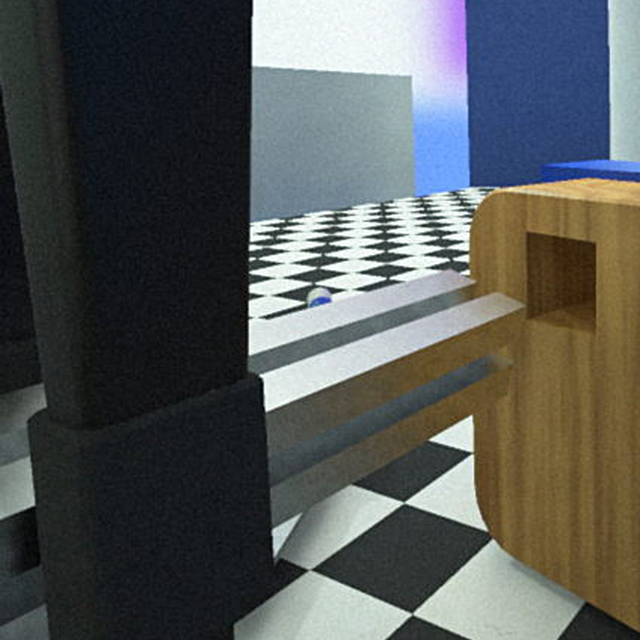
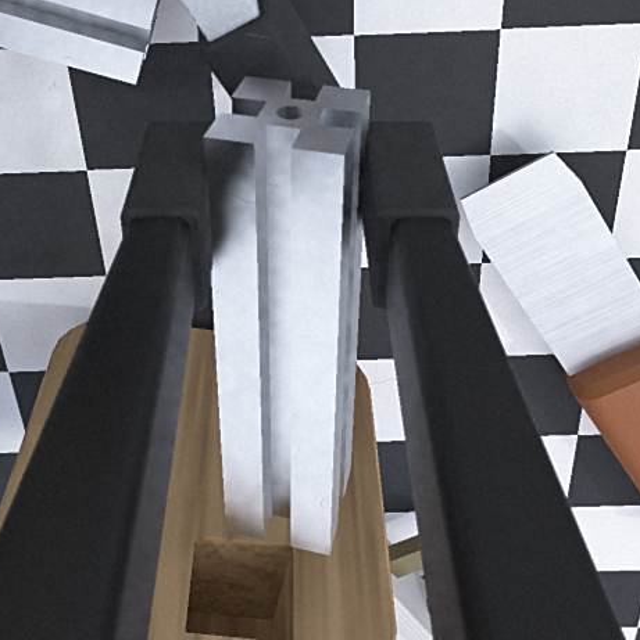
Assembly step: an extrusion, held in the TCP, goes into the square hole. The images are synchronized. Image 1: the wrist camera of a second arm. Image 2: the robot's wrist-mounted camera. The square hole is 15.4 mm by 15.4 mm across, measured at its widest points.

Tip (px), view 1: x=478, y=331
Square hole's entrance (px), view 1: x=560, y=283
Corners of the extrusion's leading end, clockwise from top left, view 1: x=450, y=269, x=526, y=305, x=506, y=395, x=434, y=354
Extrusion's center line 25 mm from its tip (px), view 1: x=345, y=386
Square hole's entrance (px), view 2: x=242, y=586
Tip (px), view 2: x=290, y=498
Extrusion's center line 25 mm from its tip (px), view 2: x=290, y=374
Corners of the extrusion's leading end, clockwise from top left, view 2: x=256, y=448, x=350, y=468, x=329, y=555, x=226, y=531
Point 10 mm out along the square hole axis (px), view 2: x=252, y=543
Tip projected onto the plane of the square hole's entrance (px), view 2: x=276, y=554
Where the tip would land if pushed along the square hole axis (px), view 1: x=538, y=312
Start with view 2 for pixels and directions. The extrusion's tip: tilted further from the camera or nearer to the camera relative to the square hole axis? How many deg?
2° further
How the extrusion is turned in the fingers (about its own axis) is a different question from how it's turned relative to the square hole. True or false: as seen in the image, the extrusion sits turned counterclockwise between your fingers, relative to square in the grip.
False
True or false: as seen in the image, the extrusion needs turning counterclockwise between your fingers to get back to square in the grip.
True
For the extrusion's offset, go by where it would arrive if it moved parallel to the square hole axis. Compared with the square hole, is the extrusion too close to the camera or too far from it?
Too far
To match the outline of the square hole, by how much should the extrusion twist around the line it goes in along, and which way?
Anticlockwise, 15°.
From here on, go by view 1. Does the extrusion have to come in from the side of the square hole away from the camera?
Yes
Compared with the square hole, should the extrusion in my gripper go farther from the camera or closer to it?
It should go closer to the camera.
